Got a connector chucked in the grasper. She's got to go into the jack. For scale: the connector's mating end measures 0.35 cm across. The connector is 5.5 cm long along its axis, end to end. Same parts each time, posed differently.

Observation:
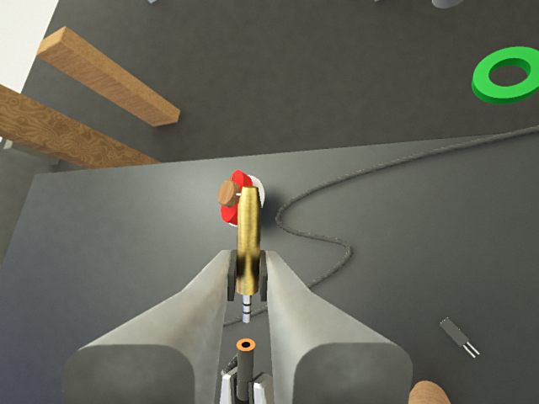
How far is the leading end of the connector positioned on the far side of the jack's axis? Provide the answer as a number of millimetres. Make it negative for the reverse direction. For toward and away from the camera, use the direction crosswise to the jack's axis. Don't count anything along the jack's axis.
0.0
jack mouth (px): (245, 344)
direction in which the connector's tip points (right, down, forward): [-0.04, 0.98, 0.18]

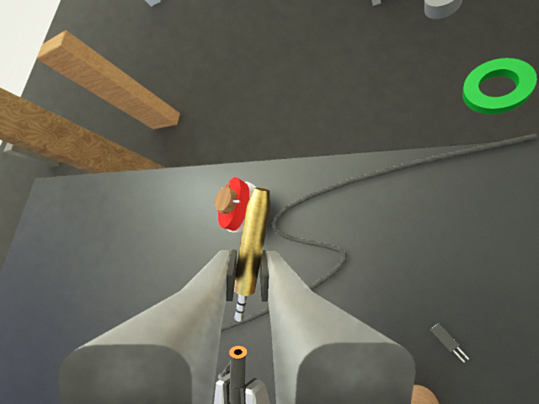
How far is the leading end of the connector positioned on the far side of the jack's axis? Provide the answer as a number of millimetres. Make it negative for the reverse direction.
-3.1
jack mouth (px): (238, 352)
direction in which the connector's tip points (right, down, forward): [-0.18, 0.96, 0.21]

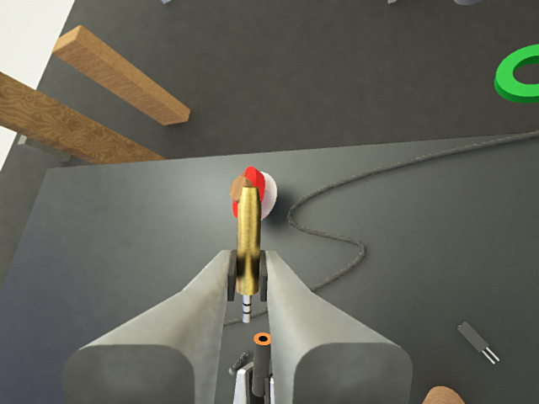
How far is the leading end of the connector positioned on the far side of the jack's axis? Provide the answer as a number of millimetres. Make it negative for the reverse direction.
2.8
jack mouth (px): (263, 338)
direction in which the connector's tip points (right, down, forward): [-0.04, 0.98, 0.18]

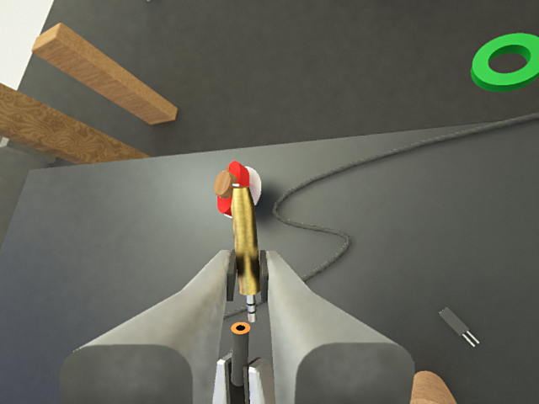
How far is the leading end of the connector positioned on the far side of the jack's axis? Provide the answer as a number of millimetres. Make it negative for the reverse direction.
2.5
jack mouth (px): (240, 327)
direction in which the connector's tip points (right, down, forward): [0.07, 0.98, 0.19]

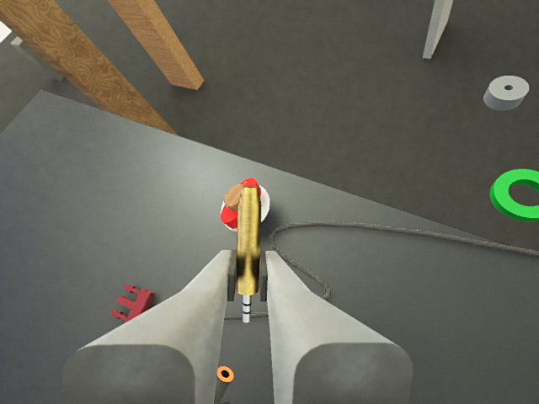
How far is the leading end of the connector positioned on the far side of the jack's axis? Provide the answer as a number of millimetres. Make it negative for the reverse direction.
0.1
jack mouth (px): (225, 373)
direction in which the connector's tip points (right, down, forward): [-0.04, 0.98, 0.18]

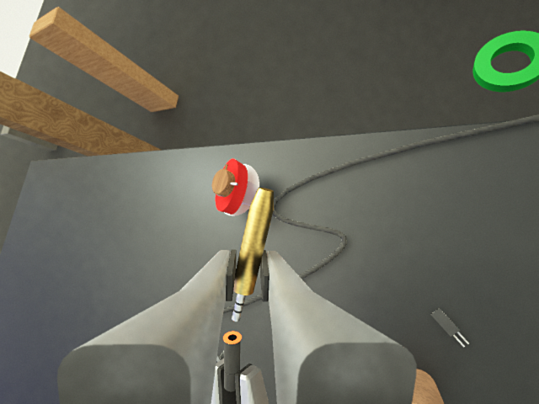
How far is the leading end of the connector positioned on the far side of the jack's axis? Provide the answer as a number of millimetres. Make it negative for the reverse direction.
-0.2
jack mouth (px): (232, 337)
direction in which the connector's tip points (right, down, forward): [-0.23, 0.96, 0.18]

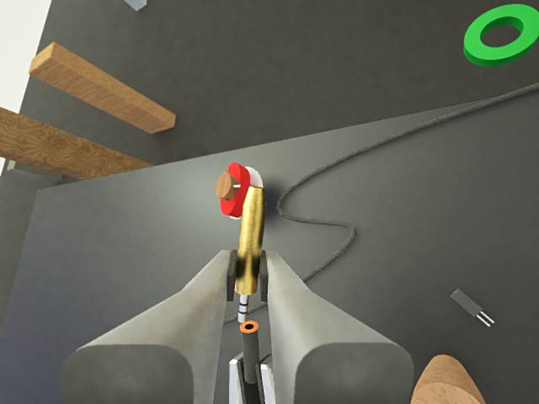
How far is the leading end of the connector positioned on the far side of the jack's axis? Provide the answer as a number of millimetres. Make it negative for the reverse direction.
1.1
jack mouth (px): (249, 326)
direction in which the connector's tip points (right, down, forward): [-0.12, 0.98, 0.16]
